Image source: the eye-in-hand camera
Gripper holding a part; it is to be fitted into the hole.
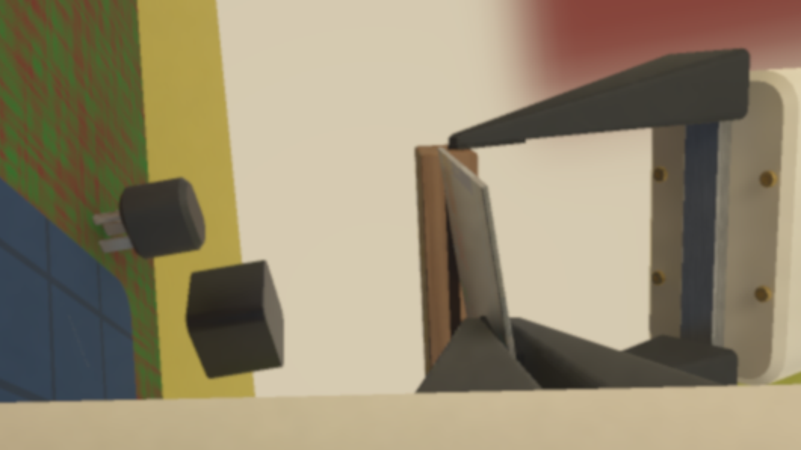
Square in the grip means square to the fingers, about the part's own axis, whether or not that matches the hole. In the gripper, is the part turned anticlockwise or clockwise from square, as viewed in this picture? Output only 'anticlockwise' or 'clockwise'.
anticlockwise

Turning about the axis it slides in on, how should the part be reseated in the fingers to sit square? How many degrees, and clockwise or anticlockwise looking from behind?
9 degrees clockwise

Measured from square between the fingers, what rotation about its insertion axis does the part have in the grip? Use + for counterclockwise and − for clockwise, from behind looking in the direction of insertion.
9°

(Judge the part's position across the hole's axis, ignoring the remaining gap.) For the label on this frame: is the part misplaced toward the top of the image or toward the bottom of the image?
Top

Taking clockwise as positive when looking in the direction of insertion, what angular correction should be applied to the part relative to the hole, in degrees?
8°

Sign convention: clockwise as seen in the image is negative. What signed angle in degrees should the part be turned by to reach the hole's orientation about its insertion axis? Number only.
-8
